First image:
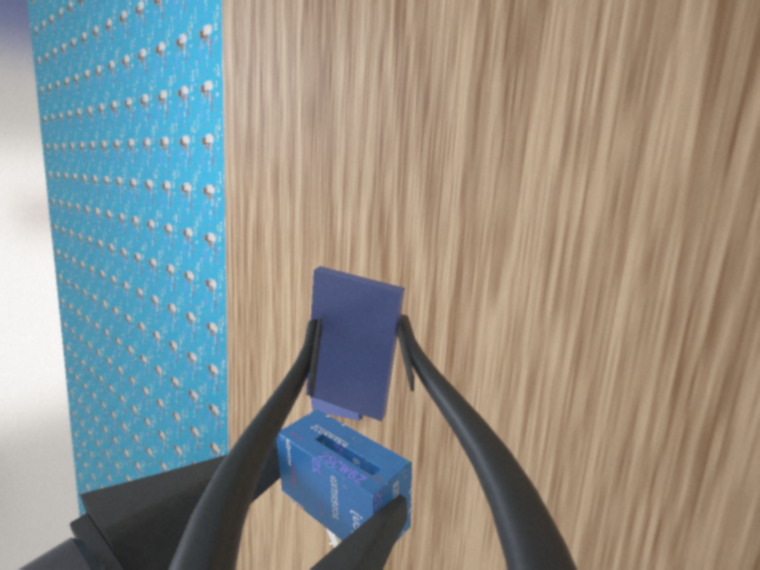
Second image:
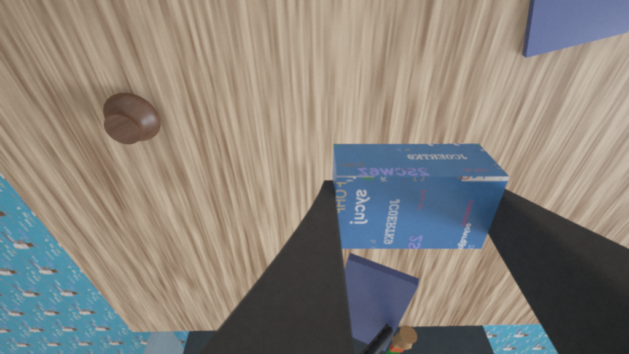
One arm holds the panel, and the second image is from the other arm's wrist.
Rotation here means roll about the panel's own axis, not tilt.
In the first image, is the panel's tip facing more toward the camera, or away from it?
Away
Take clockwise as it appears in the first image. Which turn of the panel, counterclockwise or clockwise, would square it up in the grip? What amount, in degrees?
25° counterclockwise
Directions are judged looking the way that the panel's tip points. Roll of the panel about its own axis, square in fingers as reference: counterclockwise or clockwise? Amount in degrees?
25° clockwise
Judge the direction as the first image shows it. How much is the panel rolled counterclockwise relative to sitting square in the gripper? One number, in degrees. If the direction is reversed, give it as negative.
-25
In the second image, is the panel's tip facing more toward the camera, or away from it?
Toward
